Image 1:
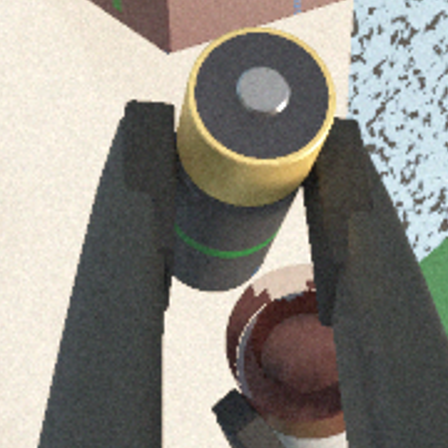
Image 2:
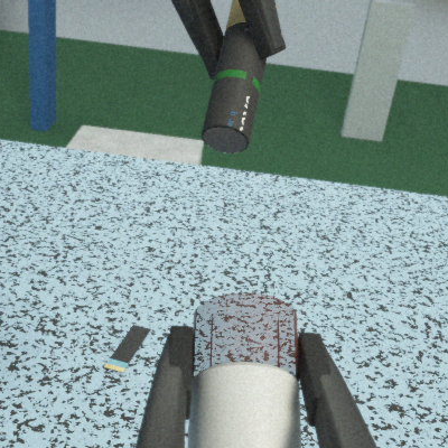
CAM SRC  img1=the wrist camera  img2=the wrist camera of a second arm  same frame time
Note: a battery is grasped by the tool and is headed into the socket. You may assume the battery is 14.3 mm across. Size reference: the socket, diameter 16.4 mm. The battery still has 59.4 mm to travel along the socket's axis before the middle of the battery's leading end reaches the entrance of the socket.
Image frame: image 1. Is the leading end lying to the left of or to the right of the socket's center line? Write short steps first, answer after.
Leading end at (211, 236), socket at (303, 340)
Gap along the axis ≈ 59.4 mm
Pushed straight in, it lands at (256, 342)
Its miss has a component of 47.4 px to the left
Scale that way ≈ 6.31 px/mm
Offset = 47.4 / 6.31 = 7.5 mm
Answer: Left

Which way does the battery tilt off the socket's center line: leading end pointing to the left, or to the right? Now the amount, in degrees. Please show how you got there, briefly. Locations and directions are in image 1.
Leading end at (211, 236)
50 mm back along its center line: (261, 94)
If it were straight, that would be at (148, 88)
The difference has a component of 111.7 px to the right
At about 10.46 px/mm, that's 111.7 / 10.46 = 10.7 mm
Its rear end leans asin(10.7 / 50) = 12° that way, so its leading end points to the left
Answer: 12° left

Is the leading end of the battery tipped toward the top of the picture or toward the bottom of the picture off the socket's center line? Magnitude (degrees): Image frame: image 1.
1° up
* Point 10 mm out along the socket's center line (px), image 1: (299, 326)
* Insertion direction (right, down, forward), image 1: [0.18, 0.41, 0.89]
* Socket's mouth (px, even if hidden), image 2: (245, 316)
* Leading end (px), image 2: (224, 140)
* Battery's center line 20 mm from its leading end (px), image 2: (237, 84)
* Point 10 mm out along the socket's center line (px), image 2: (245, 281)
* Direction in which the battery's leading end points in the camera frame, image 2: [-0.20, 0.92, -0.33]
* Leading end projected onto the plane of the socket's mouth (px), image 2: (220, 323)
